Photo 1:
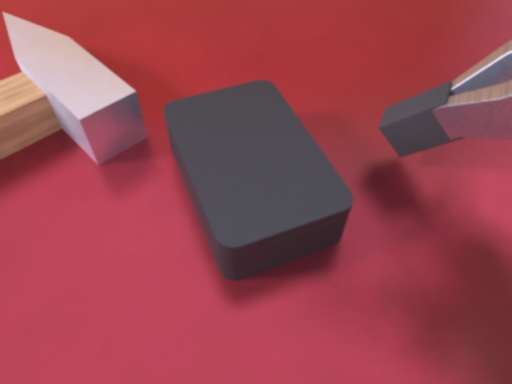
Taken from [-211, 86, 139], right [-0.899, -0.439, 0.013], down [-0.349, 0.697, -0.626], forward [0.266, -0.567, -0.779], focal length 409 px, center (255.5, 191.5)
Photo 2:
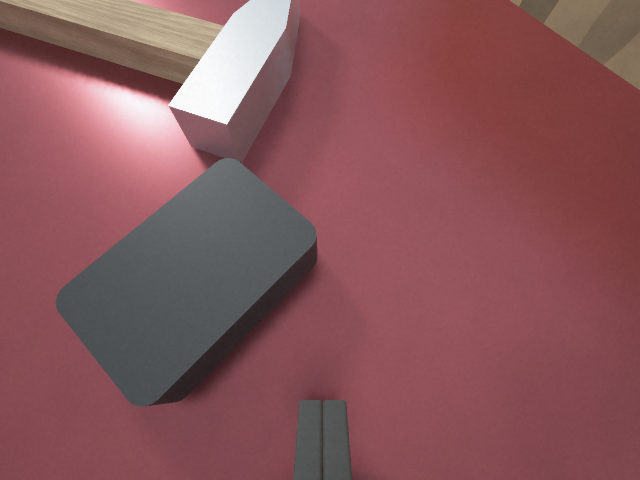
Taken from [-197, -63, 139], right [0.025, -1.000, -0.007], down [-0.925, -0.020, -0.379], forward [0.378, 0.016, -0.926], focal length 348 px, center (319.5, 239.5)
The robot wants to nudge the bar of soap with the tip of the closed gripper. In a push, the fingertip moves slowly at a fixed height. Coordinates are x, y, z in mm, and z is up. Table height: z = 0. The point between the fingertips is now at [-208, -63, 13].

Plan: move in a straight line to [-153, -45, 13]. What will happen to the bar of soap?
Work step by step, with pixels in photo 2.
The push goes from [322, 421] to [278, 257].
In photo 2, it goes mostly up.
The center of mass is at [201, 274].
The push's line passes right of the center of mass.
Pushing up, right of the center of mass, turns it counterclockwise.
Answer: It slides, and turns counterclockwise by about 20° (seen from above).
